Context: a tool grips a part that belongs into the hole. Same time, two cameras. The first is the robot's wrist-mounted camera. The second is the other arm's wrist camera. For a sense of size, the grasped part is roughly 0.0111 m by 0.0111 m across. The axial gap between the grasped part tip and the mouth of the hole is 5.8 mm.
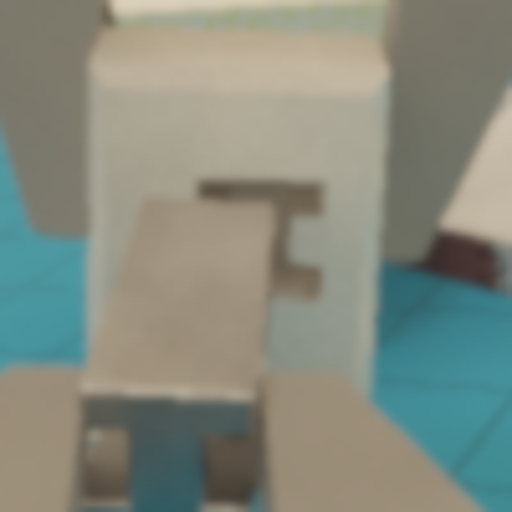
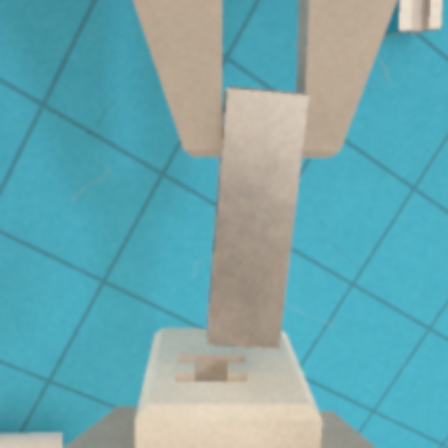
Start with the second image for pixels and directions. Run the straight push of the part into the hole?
Not yet. Tilt the part's rear end 3° to the left, pivoting on its tip. Shift the part 4.7 mm to the left. Then guide it straight in.
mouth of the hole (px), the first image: (259, 240)
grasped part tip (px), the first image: (207, 260)
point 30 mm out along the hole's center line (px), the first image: (268, 391)
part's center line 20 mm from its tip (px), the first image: (188, 356)
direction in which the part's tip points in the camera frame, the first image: [0.04, -0.28, 0.96]
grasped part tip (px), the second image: (241, 335)
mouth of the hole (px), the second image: (211, 367)
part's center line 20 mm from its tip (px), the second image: (252, 212)
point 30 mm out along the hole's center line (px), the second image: (215, 183)
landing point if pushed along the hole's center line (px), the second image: (239, 368)
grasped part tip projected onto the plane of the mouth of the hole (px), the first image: (208, 236)
